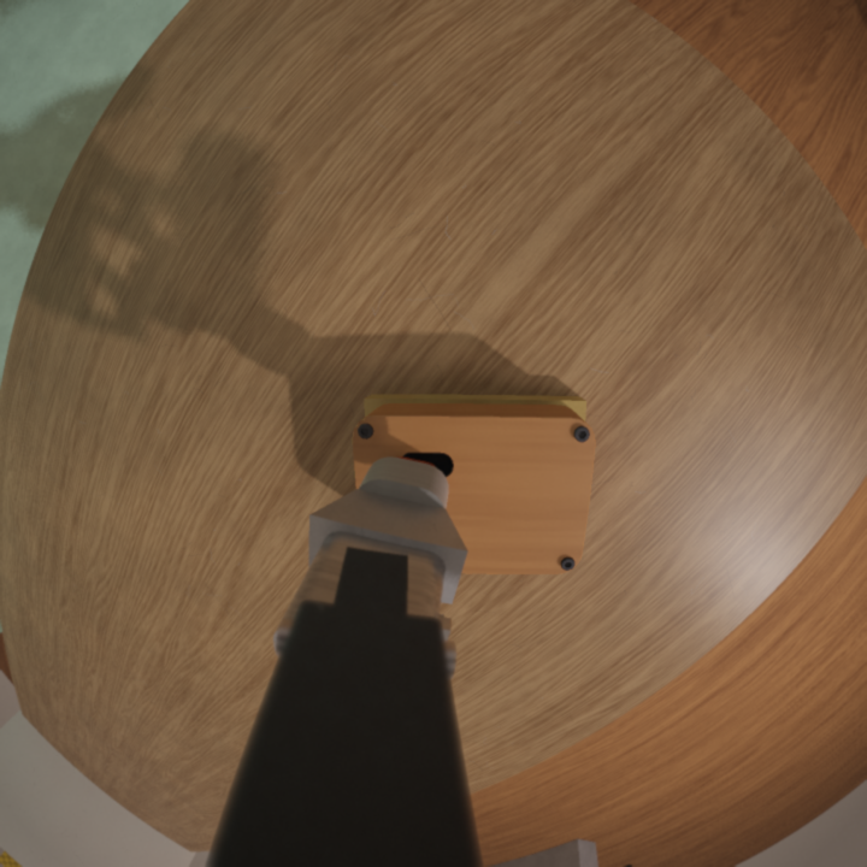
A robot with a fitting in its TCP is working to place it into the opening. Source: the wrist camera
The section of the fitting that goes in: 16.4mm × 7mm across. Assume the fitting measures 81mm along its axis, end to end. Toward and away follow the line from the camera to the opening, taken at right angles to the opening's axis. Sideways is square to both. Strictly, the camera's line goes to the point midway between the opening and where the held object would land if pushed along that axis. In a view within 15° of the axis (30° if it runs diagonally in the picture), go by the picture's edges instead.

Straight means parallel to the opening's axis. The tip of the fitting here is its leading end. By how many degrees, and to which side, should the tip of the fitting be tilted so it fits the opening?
4° to the right
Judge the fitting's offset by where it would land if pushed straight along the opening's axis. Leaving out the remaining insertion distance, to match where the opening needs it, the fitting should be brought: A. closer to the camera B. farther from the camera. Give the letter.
A
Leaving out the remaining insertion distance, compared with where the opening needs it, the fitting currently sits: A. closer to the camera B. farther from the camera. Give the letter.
B
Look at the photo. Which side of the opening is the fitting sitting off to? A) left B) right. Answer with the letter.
A
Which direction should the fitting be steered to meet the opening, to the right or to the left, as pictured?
It should be steered to the right.
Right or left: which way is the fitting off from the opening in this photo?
It's off to the left.
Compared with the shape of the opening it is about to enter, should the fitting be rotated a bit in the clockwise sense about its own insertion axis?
No
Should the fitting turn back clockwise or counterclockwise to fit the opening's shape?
counterclockwise
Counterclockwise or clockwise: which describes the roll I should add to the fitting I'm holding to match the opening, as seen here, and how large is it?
Counterclockwise, 12°.
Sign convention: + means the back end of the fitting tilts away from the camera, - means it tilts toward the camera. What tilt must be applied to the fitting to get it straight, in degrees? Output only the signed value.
-7
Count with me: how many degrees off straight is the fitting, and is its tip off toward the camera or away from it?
7 degrees, toward the camera.
